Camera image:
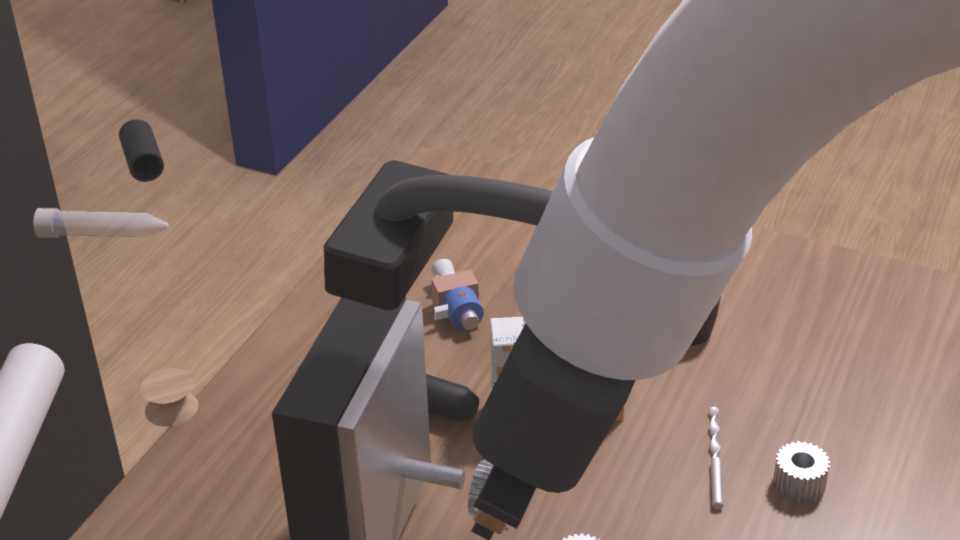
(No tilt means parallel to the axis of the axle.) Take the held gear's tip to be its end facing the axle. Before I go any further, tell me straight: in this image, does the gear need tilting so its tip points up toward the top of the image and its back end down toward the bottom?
No

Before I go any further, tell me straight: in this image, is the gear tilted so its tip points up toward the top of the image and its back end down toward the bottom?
Yes

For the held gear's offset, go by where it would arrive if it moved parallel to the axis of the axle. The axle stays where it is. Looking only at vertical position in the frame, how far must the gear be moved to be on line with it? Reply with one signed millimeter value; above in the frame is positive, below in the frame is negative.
+2.0 mm

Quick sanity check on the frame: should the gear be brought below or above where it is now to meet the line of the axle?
Above

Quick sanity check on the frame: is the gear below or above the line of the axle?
Below

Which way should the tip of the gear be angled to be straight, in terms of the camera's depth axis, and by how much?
Toward the camera, 2°

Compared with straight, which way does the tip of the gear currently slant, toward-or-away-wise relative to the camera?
Away from the camera

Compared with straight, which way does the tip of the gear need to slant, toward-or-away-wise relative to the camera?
Toward the camera
